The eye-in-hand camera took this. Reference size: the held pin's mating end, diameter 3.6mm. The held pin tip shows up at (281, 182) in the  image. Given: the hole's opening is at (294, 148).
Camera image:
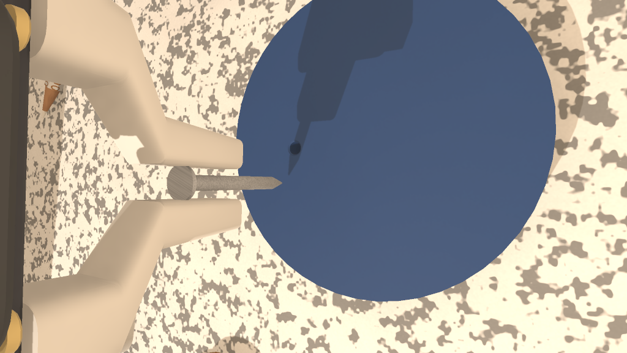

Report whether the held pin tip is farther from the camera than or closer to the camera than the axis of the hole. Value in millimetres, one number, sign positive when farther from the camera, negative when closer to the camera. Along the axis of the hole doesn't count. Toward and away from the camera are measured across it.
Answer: 1.7

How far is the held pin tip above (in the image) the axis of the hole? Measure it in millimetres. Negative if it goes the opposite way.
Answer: -11.2

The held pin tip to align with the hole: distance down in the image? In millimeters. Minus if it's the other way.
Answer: -11.2

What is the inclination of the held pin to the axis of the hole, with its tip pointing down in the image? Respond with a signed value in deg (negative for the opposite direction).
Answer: -0.8

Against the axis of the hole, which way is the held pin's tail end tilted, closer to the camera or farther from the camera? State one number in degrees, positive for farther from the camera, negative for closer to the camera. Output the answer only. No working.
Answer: -0.5

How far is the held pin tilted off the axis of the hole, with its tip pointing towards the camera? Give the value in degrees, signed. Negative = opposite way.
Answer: -0.5
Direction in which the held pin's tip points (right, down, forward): [0.47, 0.01, 0.88]

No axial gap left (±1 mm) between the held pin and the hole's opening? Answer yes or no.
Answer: No
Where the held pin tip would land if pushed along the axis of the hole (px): (286, 183)
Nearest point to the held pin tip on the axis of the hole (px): (289, 147)
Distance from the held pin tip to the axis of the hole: 11.4 mm
